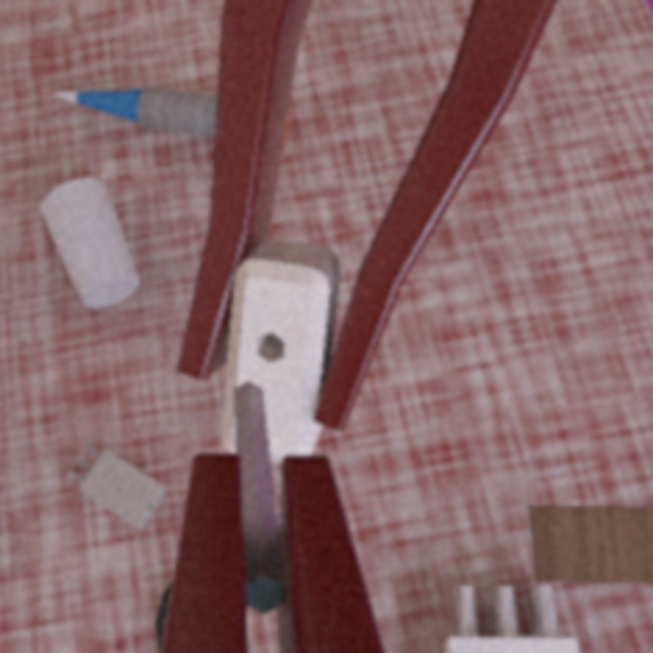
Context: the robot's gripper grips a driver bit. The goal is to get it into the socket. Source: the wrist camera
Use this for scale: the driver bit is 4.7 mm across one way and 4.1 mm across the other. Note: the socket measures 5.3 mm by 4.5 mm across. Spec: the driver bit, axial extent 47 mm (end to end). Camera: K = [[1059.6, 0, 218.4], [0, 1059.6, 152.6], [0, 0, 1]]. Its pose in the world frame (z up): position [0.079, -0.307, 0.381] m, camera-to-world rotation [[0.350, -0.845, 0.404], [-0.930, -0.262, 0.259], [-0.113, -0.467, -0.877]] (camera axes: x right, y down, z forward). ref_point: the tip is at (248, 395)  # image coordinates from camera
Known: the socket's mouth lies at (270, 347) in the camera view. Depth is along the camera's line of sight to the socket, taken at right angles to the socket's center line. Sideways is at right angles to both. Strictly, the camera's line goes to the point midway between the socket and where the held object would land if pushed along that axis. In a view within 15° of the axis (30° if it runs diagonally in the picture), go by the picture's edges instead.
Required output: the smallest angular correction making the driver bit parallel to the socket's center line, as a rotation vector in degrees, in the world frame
[-12, -1, -9]
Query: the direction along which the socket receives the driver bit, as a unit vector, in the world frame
[0.60, 0.05, -0.80]
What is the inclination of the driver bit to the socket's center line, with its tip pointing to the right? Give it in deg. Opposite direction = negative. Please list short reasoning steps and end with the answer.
Tip at (248, 395)
30 mm back along its center line: (256, 505)
If it were straight, that would be at (188, 493)
The difference has a component of 64.5 px to the right
At about 9.07 px/mm, that's 64.5 / 9.07 = 7.1 mm
Its tail end leans asin(7.1 / 30) = 14° that way, so its tip points to the left
Final answer: -14
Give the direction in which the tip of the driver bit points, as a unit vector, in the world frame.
[0.55, 0.31, -0.77]
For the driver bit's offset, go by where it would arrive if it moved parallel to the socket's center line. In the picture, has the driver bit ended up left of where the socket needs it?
No
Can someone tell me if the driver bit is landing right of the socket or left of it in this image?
It's landing right of it.
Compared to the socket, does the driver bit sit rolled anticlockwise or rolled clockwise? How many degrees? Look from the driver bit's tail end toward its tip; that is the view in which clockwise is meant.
4 degrees anticlockwise
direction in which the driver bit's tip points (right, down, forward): [0.00, -0.19, 0.98]
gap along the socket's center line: 20.7 mm
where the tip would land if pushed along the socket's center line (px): (277, 347)
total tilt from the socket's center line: 15 degrees
